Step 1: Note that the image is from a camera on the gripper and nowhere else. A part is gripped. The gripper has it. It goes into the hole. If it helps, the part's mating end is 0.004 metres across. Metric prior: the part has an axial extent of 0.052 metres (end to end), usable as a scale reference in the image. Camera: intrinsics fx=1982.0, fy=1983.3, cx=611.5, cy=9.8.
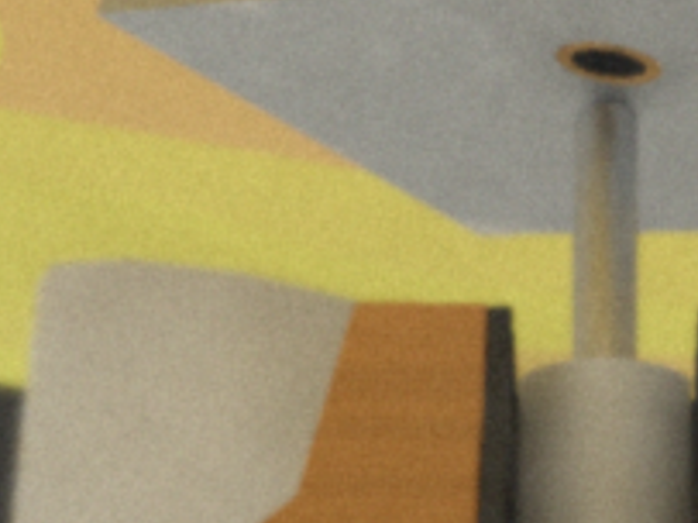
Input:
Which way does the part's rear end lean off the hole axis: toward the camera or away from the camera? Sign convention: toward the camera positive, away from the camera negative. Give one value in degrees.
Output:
5
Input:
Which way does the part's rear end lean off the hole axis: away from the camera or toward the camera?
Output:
Toward
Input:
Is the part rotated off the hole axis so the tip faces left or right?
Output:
Left
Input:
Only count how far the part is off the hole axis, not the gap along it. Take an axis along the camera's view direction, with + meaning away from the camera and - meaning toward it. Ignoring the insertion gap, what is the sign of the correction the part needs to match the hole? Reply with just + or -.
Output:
-
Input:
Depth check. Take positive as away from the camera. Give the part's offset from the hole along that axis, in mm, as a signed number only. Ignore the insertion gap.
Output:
+6.8
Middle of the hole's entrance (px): (608, 63)
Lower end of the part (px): (606, 106)
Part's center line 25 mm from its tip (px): (604, 501)
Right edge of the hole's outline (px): (646, 69)
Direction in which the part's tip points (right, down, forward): [0.00, -0.89, 0.45]
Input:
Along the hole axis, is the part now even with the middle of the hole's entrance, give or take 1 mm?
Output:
Yes
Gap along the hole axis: 0.4 mm
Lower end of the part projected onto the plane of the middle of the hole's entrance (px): (607, 101)
